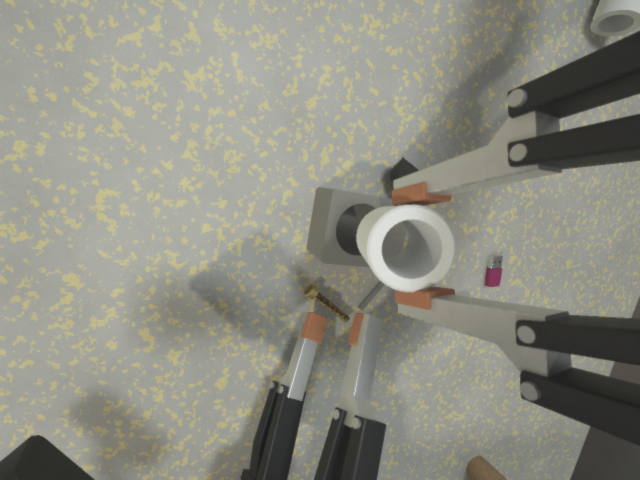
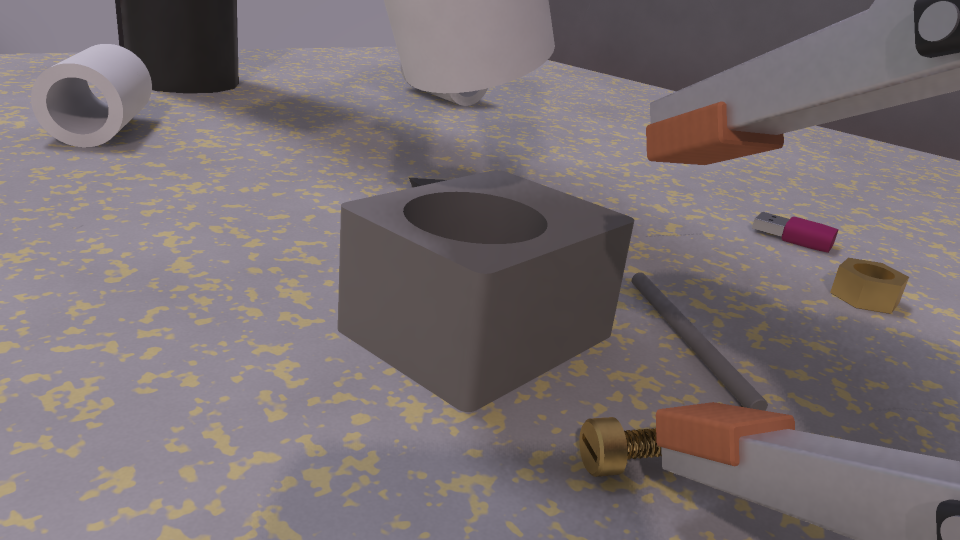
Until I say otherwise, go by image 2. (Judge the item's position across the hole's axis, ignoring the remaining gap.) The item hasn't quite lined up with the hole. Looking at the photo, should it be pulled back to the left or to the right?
It should be pulled back to the right.
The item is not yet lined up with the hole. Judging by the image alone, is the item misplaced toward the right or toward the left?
Toward the left
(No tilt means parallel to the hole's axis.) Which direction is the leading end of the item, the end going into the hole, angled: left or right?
right
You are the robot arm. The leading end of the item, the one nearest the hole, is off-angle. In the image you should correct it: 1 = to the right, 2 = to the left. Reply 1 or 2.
2
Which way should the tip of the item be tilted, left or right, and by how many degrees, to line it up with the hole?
Left, 17 degrees
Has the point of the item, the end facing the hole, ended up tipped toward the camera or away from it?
Away from it
